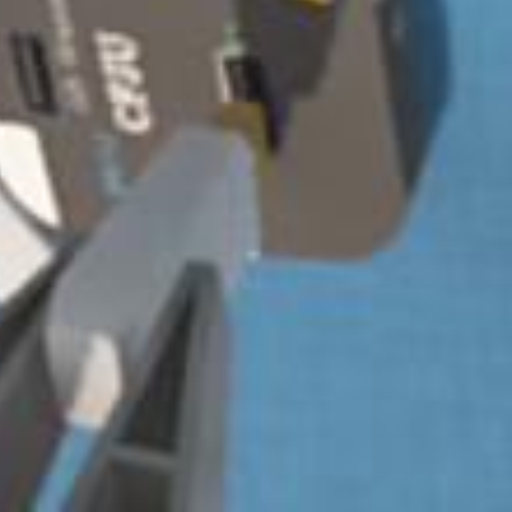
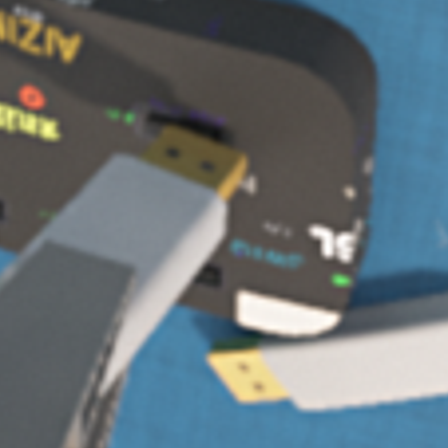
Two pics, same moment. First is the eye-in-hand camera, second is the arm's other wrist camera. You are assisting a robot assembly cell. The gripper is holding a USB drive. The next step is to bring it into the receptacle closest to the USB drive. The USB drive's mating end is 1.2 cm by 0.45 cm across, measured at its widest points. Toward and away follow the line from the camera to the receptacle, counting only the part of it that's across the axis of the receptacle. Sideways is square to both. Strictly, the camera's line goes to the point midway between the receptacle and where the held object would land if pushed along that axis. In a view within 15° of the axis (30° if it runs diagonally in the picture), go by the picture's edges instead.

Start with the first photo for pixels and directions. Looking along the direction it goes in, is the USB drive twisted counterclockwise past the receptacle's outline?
No.
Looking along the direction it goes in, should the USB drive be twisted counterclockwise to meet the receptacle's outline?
Yes.
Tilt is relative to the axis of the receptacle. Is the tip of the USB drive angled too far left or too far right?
Too far right
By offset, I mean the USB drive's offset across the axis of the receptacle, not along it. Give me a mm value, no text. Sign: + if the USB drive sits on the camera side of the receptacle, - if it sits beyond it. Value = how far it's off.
-4
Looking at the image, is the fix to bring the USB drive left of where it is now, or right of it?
The fix is to bring it left.
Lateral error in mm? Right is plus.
2 mm
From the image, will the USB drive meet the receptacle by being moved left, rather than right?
Yes
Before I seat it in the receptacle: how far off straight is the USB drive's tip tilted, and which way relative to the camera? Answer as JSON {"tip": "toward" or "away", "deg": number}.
{"tip": "away", "deg": 5}
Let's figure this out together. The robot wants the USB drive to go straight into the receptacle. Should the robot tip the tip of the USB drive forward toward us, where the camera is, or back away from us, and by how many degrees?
Forward toward us, 5 degrees.
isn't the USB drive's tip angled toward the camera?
no
